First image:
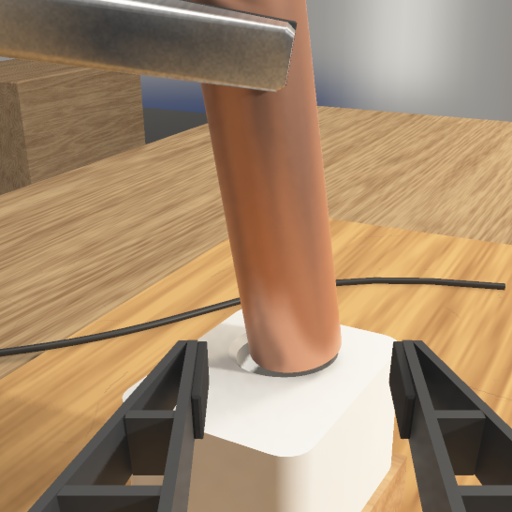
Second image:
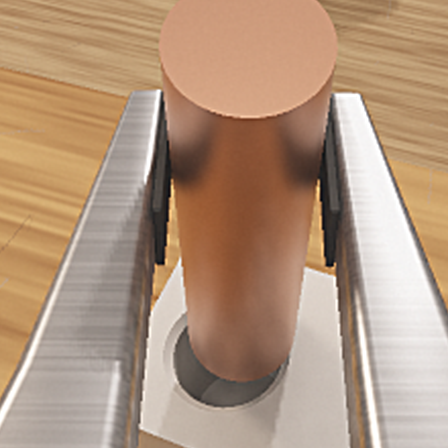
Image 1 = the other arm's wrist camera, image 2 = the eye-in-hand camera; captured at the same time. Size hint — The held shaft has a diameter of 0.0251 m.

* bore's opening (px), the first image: [283, 349]
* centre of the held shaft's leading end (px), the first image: [295, 344]
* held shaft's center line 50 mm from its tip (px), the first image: [270, 170]
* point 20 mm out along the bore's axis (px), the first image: [283, 283]
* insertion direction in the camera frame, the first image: [0.01, 0.91, 0.42]
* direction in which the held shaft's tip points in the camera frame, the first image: [0.14, 0.85, 0.51]
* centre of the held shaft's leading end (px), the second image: [242, 329]
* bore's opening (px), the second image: [226, 351]
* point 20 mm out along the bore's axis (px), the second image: [215, 310]
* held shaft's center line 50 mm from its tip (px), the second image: [244, 236]
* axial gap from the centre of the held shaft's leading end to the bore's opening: 3.8 mm
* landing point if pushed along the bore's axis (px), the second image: [243, 337]
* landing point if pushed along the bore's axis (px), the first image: [295, 357]

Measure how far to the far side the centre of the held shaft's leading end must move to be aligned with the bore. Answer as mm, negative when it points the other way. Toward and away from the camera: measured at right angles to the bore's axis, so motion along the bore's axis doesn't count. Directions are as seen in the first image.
4.3

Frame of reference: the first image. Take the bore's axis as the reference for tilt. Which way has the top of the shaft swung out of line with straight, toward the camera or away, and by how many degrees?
Toward the camera, 6.5°

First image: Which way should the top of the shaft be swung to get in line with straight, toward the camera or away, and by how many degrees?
Away from the camera, 6.5°

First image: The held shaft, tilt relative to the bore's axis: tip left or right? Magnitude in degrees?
right, 7.2 deg

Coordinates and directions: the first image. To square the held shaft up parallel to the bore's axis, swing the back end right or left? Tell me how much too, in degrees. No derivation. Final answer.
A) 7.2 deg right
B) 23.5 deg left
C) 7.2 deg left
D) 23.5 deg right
A

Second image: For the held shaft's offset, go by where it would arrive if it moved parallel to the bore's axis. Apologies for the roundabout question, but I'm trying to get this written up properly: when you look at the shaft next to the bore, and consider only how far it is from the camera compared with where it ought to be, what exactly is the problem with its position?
It's too far from the camera

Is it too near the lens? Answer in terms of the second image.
No
